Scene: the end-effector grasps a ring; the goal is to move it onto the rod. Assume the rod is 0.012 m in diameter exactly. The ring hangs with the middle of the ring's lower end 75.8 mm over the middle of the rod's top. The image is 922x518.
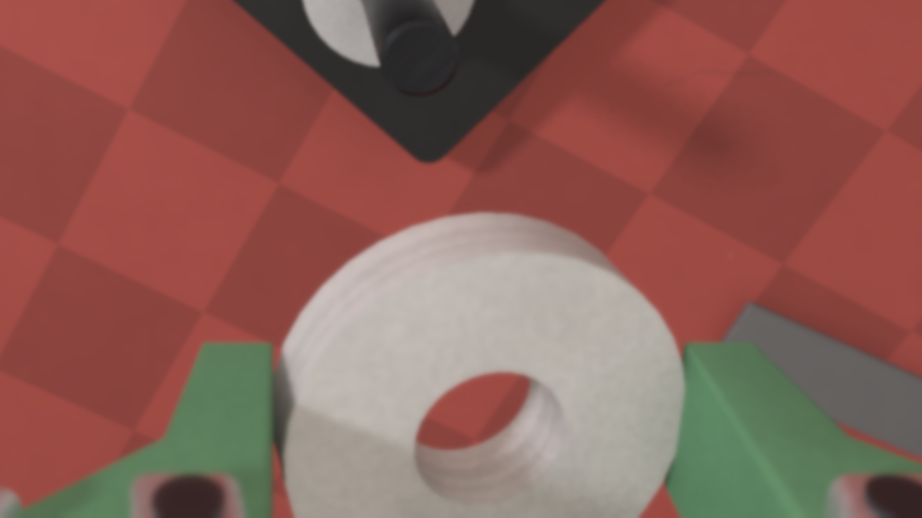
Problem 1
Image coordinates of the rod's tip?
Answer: [420, 60]
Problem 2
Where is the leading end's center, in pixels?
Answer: [461, 388]
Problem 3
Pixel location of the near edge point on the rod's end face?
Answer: [409, 28]
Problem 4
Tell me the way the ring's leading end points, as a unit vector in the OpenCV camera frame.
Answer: [-0.17, -0.33, 0.93]
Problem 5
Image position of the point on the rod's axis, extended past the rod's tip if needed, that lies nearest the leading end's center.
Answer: [527, 325]
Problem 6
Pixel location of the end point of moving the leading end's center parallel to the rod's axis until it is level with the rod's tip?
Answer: [383, 100]
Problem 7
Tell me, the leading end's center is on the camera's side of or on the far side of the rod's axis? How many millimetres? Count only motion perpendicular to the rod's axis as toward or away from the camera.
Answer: 4.1 mm to the far side
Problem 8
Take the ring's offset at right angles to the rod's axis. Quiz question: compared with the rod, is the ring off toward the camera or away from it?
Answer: Away from it
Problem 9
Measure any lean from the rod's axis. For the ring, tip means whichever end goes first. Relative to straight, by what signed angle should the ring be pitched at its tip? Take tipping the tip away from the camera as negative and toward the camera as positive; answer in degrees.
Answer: -3°
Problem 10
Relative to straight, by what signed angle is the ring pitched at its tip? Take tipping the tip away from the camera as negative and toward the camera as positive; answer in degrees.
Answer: +3°
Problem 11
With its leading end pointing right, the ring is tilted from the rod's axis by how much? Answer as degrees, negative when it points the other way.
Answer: -9
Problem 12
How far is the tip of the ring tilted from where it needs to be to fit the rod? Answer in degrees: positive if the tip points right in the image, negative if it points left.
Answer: -9°
